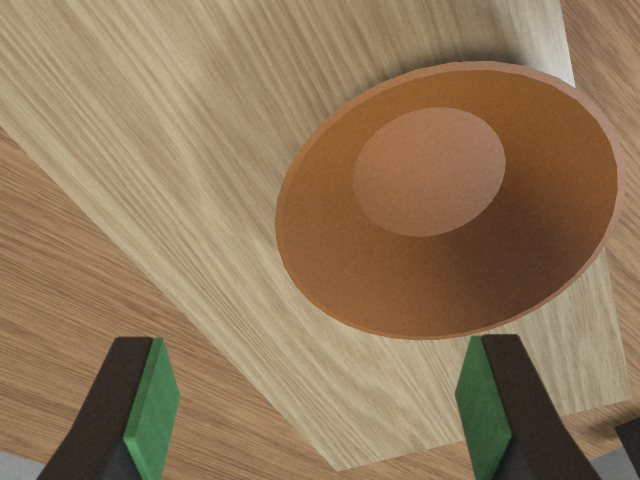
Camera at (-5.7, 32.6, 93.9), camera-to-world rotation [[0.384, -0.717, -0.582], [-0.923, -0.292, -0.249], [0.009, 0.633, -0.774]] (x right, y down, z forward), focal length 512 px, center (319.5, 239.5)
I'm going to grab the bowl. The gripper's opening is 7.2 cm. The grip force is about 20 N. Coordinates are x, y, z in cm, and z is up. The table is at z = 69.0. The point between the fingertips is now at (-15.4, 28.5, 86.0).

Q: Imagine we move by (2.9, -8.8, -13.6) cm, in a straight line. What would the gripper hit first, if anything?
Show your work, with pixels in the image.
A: Path of the gripper's tip: (317, 366) to (514, 132)
Height above the table: 17.0 cm to 3.4 cm
After 14.4 cm, a finger hits the bowl at (596, 125).
Answer: The bowl
